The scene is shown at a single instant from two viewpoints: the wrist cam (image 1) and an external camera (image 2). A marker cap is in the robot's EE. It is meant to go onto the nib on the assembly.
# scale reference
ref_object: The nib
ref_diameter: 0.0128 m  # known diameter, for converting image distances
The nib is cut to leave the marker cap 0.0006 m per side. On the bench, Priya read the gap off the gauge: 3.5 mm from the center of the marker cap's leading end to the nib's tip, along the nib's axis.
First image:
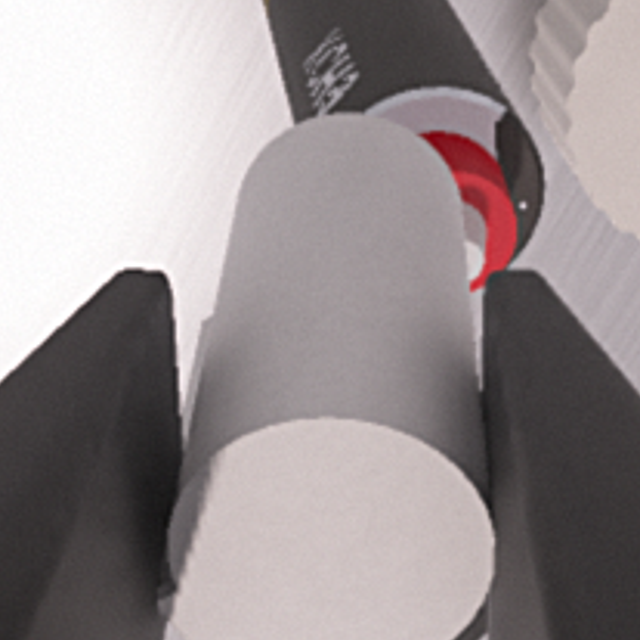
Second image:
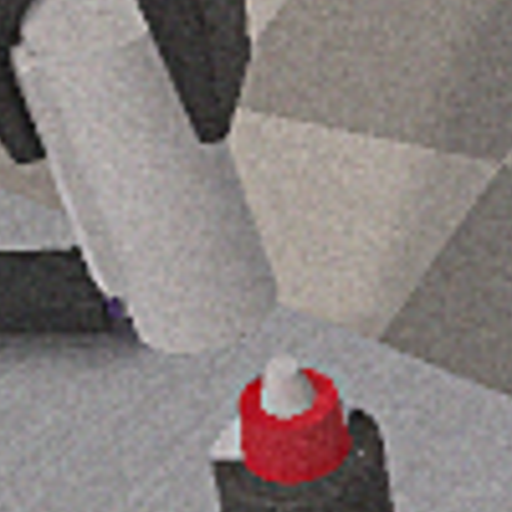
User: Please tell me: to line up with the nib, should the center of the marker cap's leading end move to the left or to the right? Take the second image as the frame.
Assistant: Right
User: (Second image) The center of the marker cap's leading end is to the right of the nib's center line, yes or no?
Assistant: No
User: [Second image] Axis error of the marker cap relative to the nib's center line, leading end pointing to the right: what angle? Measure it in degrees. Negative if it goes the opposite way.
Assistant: 8
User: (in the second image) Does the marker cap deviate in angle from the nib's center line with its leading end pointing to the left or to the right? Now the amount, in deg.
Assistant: 8 degrees right
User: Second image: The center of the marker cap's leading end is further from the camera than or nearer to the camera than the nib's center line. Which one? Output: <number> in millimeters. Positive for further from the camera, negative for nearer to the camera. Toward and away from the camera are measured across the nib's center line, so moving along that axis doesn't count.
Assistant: 8.5
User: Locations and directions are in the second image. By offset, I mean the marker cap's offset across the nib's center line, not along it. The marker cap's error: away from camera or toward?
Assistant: Away from the camera.
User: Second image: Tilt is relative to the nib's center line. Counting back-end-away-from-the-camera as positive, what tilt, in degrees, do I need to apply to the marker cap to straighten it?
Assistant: -3 degrees
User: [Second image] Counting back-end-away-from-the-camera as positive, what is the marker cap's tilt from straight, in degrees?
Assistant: 3 degrees
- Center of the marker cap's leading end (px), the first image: (348, 218)
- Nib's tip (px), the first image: (459, 262)
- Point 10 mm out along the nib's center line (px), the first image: (484, 321)
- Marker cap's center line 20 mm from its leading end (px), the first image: (341, 347)
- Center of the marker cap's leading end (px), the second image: (207, 307)
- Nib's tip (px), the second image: (282, 366)
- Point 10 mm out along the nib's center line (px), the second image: (270, 299)
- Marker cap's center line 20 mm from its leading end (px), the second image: (157, 171)
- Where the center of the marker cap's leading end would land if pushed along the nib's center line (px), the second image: (212, 331)
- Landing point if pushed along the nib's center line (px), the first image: (343, 199)
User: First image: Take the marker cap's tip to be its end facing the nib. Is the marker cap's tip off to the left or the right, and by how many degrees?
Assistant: The right, 8°
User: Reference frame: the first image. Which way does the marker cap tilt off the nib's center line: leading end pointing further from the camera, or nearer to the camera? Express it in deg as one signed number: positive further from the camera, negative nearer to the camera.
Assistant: 3
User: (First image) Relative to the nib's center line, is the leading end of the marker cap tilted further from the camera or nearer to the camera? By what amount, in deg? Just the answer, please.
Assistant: 3 degrees further
